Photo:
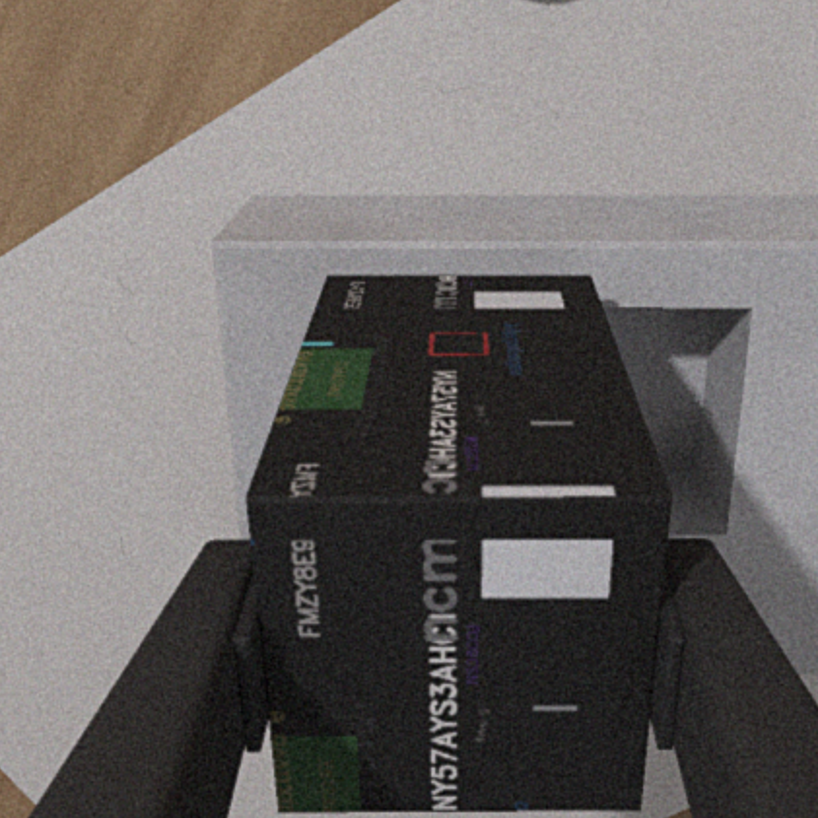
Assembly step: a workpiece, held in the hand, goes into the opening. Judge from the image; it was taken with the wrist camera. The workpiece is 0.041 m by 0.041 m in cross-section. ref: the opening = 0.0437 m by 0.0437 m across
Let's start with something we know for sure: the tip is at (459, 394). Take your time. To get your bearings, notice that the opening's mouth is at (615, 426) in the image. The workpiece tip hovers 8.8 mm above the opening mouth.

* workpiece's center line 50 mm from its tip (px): (459, 563)
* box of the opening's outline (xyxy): [490, 307, 752, 535]
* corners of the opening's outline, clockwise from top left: (492, 307), (752, 307), (726, 534), (490, 535)
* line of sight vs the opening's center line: 25 degrees
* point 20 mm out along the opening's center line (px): (632, 477)
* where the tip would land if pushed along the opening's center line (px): (459, 375)

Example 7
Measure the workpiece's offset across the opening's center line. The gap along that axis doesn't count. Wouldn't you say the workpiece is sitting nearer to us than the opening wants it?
Yes

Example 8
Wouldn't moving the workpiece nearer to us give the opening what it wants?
No

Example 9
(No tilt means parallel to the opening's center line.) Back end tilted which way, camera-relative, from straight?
Away from the camera.

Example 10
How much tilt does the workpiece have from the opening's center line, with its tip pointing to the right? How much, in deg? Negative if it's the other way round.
0
